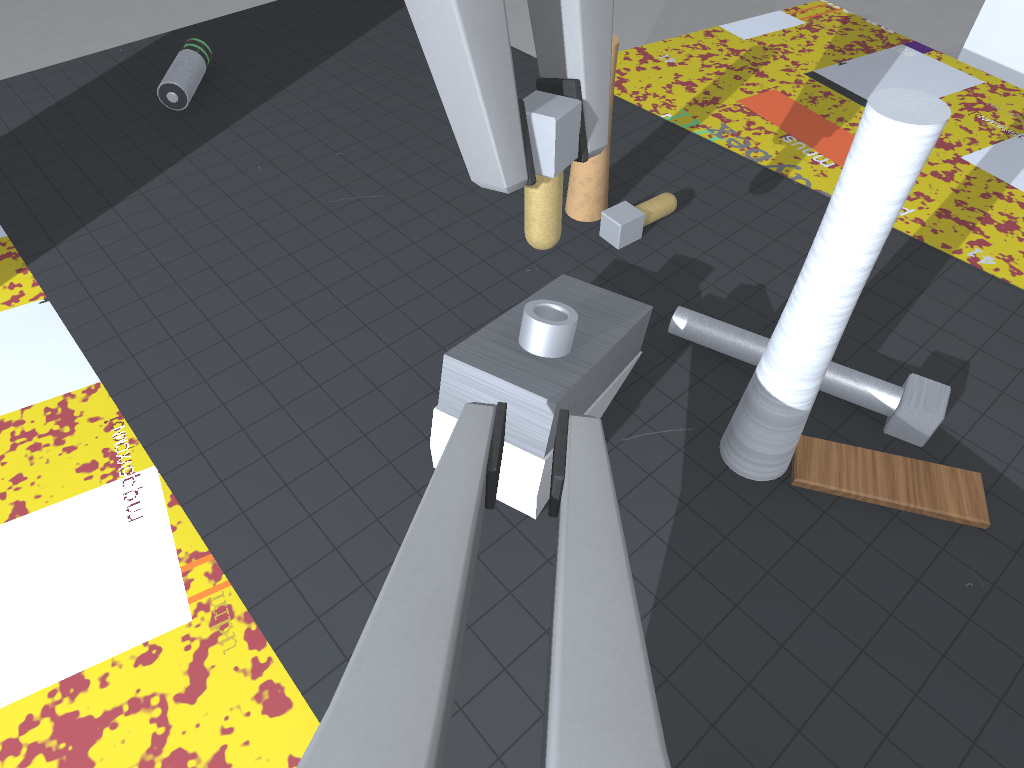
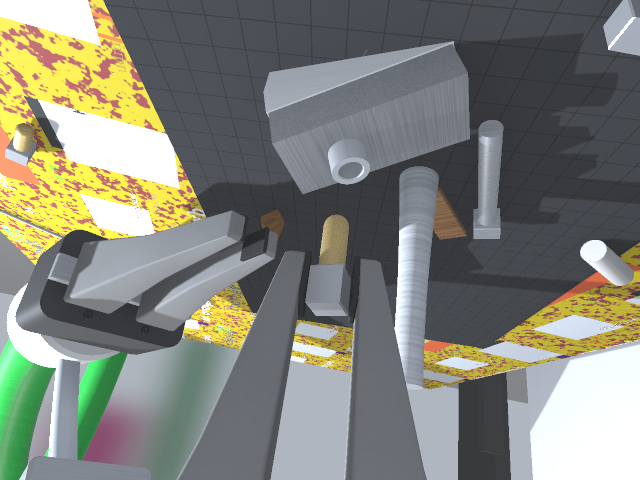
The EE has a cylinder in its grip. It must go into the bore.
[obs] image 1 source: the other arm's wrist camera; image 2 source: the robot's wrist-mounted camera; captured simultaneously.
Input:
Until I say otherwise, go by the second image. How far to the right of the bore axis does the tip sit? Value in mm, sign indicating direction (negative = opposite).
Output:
-8
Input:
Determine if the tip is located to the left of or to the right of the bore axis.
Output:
Left
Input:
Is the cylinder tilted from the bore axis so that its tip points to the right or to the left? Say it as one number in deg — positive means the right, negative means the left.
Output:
15.2
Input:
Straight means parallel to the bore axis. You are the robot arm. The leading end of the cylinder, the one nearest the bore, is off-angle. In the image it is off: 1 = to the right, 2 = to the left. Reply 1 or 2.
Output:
1
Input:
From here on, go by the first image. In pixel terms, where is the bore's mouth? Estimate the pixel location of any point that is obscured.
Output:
[551, 312]
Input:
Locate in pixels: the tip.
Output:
[542, 246]
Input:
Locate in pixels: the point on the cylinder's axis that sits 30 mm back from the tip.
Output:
[544, 122]
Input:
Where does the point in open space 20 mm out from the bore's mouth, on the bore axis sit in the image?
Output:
[566, 239]
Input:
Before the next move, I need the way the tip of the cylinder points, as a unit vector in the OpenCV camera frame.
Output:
[0.02, 0.71, 0.70]
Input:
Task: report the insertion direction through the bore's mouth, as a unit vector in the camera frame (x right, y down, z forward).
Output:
[-0.15, 0.83, 0.54]
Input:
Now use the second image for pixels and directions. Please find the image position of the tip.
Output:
[337, 217]
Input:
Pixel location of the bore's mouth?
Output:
[351, 171]
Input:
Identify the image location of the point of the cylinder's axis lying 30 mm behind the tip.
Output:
[328, 297]
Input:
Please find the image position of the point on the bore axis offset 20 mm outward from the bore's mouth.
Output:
[361, 214]
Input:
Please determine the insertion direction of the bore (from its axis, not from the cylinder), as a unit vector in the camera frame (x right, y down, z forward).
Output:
[-0.15, -0.83, 0.54]
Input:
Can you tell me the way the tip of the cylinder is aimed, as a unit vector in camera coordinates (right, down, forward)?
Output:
[0.12, -0.85, 0.51]
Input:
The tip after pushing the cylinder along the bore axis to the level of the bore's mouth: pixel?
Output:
[328, 174]
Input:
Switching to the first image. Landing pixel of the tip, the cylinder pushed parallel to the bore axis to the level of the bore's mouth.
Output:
[528, 319]
